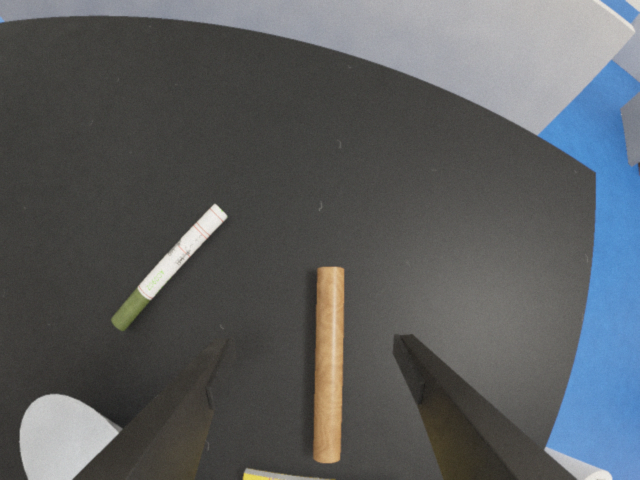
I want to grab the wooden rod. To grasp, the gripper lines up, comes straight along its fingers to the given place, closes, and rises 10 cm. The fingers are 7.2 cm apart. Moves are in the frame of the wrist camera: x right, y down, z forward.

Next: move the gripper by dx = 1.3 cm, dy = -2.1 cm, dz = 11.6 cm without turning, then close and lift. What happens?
It's held firmly, and lifts cleanly.

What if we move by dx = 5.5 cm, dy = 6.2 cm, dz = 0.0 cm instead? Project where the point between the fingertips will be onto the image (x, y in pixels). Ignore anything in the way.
(419, 450)

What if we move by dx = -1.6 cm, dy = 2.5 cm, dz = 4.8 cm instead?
(290, 359)

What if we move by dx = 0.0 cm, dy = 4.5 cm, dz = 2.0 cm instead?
(315, 411)

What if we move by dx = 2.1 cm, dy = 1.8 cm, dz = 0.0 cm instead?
(359, 382)

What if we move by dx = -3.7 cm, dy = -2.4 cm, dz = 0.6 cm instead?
(234, 292)

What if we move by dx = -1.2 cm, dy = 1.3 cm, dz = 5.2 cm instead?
(295, 339)

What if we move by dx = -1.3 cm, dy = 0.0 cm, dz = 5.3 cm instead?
(293, 319)

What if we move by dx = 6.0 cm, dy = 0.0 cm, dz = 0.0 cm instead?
(442, 342)
